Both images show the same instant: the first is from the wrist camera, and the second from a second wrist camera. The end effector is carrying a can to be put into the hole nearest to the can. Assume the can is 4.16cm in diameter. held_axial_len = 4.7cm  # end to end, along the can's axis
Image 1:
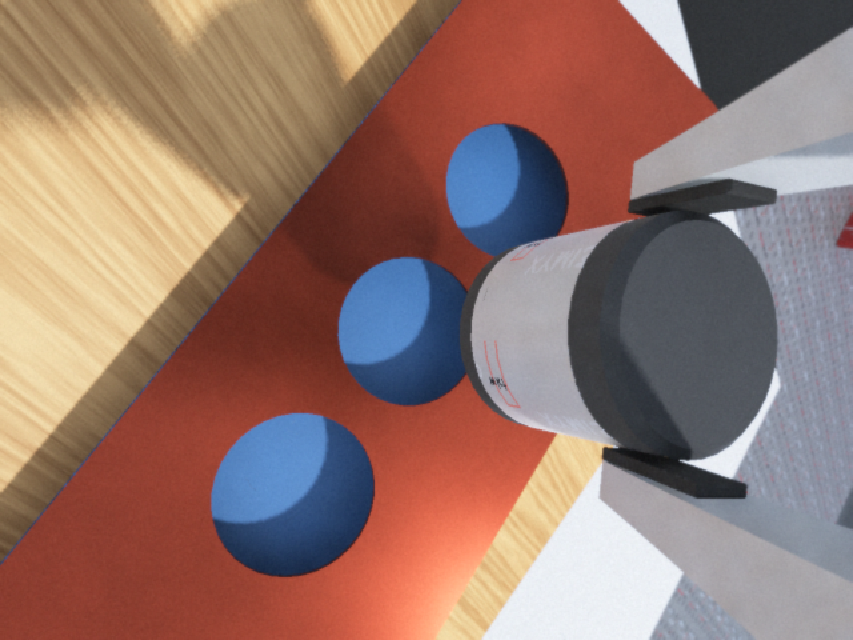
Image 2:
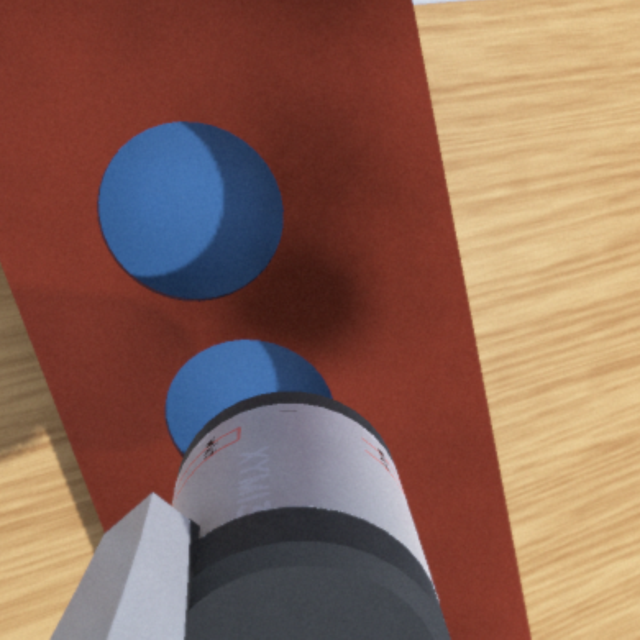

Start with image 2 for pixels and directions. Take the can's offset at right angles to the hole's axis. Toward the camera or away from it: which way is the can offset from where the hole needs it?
Toward

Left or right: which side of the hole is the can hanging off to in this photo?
right

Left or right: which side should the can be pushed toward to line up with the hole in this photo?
left

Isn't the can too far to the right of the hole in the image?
Yes

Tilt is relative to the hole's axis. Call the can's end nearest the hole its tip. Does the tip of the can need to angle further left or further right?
Further right

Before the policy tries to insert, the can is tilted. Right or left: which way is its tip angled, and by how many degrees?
Left, 4 degrees

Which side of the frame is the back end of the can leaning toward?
Right

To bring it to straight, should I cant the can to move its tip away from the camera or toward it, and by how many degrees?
Tip toward the camera, 5°

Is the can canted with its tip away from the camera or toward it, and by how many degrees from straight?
Tip away from the camera, 5°
